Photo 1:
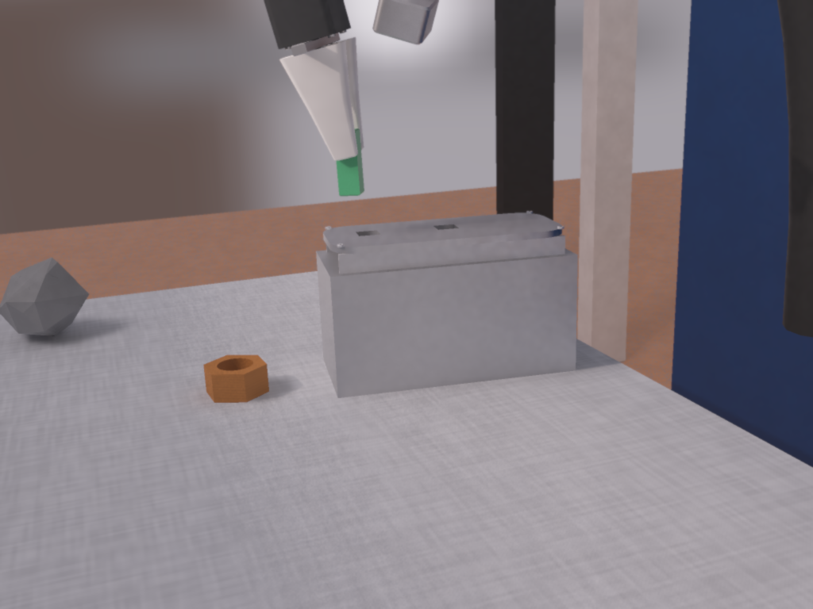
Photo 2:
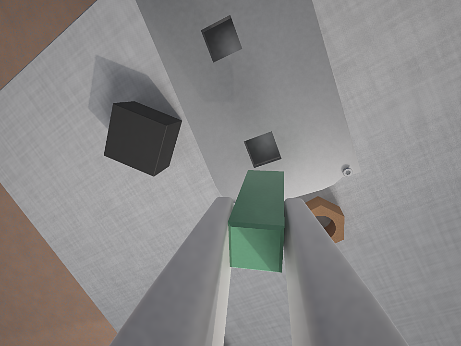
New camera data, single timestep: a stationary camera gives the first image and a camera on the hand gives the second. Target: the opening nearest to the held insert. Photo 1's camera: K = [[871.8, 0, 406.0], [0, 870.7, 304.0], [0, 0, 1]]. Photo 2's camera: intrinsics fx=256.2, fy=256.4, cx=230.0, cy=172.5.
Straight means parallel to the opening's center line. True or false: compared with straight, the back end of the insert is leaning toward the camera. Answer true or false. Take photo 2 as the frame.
false
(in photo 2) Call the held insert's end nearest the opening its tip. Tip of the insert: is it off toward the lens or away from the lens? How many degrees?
Toward the lens, 2°
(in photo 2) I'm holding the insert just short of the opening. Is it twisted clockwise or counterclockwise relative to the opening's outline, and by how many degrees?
Clockwise, 21 degrees.
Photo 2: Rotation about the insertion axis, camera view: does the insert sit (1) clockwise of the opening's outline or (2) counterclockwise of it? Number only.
1
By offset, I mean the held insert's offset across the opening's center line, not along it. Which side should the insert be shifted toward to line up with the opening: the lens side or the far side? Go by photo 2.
the lens side
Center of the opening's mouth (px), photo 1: (368, 233)
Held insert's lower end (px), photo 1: (351, 194)
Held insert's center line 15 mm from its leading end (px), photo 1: (350, 172)
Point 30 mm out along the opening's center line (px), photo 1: (365, 190)
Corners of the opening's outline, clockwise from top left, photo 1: (355, 232), (376, 230), (380, 234), (359, 236)
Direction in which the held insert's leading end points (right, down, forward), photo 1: [0.06, 0.96, 0.27]
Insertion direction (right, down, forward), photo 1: [0.04, 0.96, 0.28]
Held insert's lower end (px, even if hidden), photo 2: (265, 186)
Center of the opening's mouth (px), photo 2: (262, 150)
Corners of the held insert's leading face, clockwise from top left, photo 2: (250, 171), (281, 172), (280, 200), (250, 199)
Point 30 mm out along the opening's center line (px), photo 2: (257, 166)
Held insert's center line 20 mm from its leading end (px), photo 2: (261, 208)
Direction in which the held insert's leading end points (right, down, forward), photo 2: [0.19, -0.33, 0.92]
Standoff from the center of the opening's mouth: 27.7 mm
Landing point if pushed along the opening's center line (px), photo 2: (268, 167)
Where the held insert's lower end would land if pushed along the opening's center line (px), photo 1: (354, 234)
